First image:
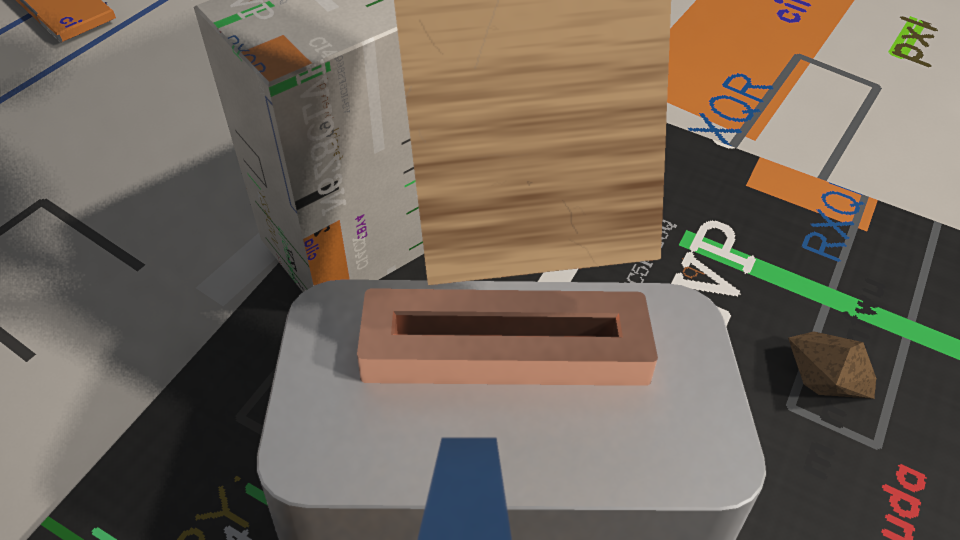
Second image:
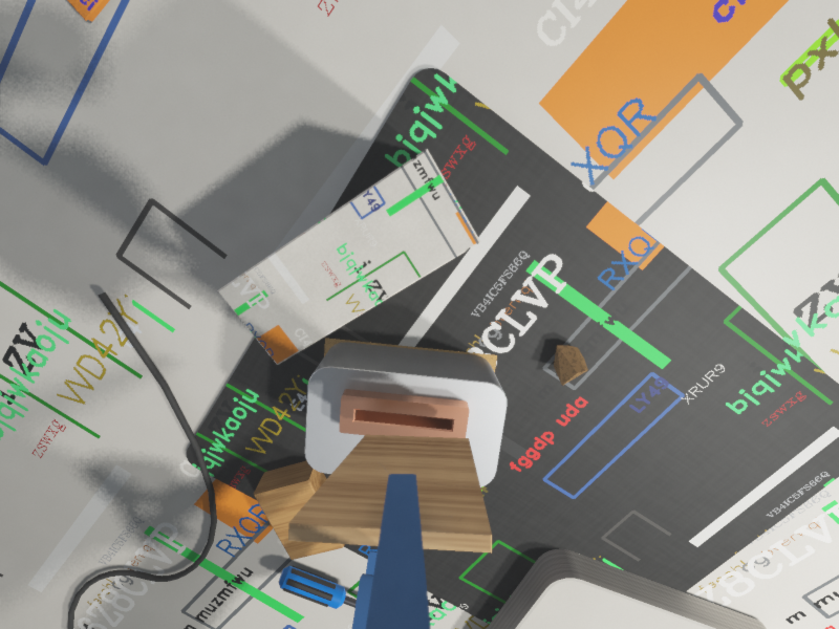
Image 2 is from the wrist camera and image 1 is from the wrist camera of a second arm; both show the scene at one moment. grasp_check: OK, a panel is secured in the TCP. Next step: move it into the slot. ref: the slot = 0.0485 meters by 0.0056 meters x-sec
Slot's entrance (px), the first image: (506, 323)
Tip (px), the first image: (543, 267)
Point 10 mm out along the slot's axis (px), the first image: (509, 292)
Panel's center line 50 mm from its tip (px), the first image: (533, 14)
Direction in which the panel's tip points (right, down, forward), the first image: [0.07, 0.87, 0.49]
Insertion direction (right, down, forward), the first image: [-0.02, 0.71, 0.71]
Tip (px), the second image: (416, 440)
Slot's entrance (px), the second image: (403, 420)
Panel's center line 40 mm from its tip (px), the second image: (409, 466)
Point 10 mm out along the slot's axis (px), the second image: (402, 430)
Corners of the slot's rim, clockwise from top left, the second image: (355, 410), (453, 420), (451, 430), (354, 420)
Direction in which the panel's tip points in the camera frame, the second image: [0.09, 0.05, 0.99]
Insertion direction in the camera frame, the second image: [0.02, -0.22, 0.97]
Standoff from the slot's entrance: 18 mm
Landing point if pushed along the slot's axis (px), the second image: (416, 422)
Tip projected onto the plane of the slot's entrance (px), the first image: (537, 326)
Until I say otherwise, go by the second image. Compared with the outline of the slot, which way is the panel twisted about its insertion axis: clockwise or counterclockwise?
It's twisted counterclockwise.
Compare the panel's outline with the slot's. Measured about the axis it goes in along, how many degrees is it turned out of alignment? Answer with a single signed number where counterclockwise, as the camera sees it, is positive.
+5.6 degrees
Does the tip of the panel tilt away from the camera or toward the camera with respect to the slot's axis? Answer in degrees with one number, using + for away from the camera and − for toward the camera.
16.0
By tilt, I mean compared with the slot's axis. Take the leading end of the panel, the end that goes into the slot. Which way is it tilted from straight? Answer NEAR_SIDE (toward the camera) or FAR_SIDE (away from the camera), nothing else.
FAR_SIDE
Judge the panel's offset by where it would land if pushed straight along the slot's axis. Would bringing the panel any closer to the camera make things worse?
No
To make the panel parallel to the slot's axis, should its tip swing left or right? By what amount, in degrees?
Left, 4.4 deg
